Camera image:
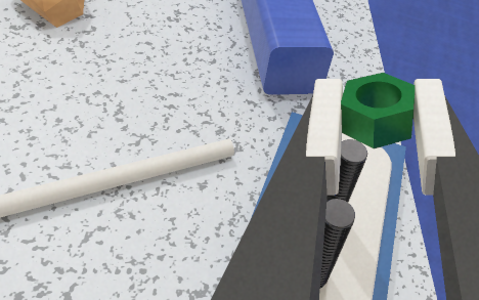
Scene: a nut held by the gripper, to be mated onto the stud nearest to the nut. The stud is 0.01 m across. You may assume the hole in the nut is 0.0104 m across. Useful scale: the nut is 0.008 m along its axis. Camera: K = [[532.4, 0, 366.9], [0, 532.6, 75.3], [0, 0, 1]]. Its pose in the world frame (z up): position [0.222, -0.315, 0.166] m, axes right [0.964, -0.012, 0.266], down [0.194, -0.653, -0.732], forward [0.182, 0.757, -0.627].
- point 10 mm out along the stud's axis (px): x=347, y=191
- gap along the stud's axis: 36.9 mm
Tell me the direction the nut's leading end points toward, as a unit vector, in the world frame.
[0.26, -0.13, -0.96]
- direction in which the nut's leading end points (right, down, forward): [0.00, 0.84, 0.55]
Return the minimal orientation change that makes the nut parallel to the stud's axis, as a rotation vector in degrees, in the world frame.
[8, 15, 0]
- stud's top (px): x=338, y=212
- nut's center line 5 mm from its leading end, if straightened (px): x=384, y=109
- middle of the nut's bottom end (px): x=378, y=124
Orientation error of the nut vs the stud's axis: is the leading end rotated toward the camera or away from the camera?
toward
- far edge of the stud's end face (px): x=344, y=199
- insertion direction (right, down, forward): [-0.27, 0.73, 0.63]
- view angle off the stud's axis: 37 degrees
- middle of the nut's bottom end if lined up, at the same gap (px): x=375, y=122
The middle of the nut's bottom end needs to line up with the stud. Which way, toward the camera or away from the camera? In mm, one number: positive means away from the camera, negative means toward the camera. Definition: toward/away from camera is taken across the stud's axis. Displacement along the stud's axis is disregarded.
0.1
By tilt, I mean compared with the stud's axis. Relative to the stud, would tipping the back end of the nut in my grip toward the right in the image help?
Yes
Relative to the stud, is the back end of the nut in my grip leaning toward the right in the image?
No
